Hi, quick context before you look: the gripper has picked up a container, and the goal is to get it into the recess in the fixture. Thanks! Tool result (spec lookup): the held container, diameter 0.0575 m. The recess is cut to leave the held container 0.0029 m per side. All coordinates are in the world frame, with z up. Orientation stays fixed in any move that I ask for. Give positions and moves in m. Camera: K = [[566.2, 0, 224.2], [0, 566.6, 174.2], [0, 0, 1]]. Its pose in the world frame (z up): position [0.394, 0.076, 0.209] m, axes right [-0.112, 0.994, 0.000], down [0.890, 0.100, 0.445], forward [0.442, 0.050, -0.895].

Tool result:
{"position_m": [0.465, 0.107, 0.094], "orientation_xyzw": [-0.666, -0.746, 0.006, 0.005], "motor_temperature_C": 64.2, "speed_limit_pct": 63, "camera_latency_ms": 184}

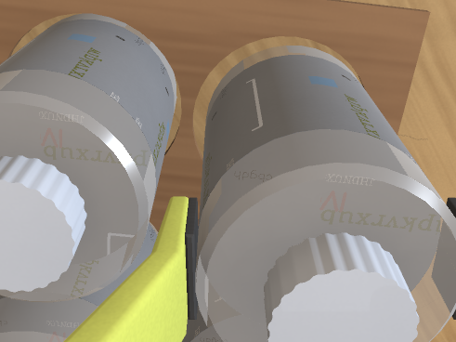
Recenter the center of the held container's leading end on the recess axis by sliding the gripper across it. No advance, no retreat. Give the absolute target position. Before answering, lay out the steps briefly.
Now at [0.465, 0.107, 0.094]
Move by [0.001, -0.002, 0.000]
x: 0.465 + 0.001 = 0.466
y: 0.107 - 0.002 = 0.105
z: 0.094 + 0.000 = 0.094
Final answer: [0.466, 0.105, 0.094]
